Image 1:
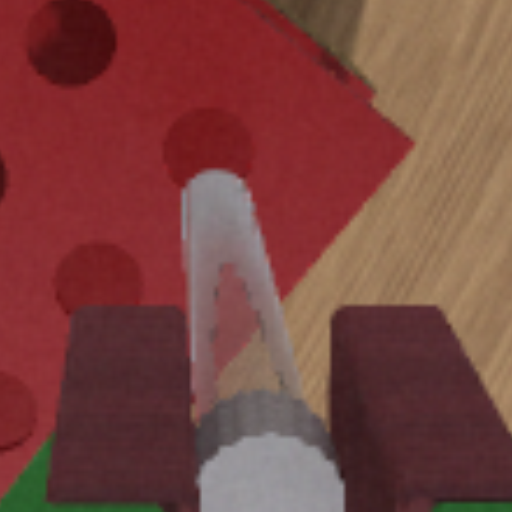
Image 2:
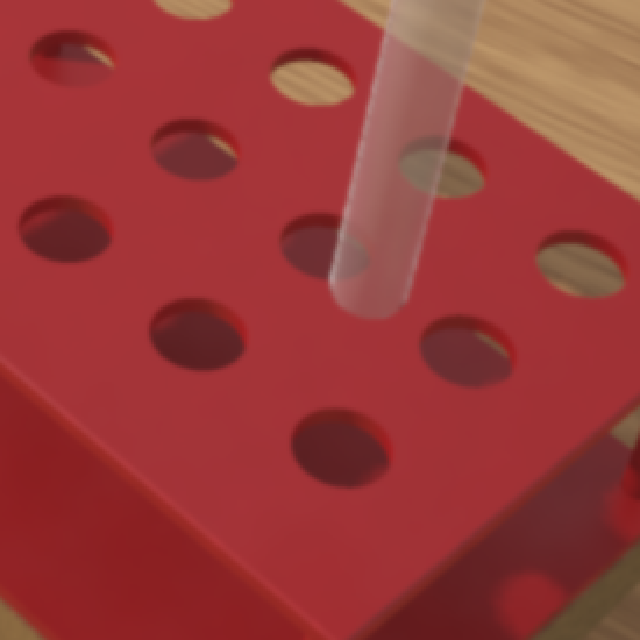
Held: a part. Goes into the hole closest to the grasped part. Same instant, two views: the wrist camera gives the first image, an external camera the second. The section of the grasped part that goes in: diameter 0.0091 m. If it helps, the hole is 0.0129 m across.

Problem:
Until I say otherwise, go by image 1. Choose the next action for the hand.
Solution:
It's lined up and straight, so guide it straight in.

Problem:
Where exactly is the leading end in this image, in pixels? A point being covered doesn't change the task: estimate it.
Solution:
[215, 203]

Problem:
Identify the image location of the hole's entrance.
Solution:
[208, 152]

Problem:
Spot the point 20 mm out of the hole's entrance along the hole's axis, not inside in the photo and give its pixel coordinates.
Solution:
[213, 182]

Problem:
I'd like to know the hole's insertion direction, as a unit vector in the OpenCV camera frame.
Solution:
[0.00, -0.27, 0.96]

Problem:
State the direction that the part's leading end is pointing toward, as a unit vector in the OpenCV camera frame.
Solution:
[0.00, -0.26, 0.97]

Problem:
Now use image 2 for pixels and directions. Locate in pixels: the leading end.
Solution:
[367, 292]

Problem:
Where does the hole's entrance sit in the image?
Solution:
[342, 447]

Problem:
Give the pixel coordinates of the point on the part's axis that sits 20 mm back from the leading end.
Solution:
[398, 166]

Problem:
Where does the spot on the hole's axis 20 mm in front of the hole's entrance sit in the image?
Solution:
[367, 338]

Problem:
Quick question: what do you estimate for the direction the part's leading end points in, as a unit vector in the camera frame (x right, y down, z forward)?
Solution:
[-0.11, 0.72, 0.69]

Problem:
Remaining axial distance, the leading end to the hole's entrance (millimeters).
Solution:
27.6 mm

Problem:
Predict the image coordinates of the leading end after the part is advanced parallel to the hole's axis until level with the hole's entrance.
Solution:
[332, 446]

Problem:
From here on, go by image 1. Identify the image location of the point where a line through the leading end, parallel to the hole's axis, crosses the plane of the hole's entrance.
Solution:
[208, 160]
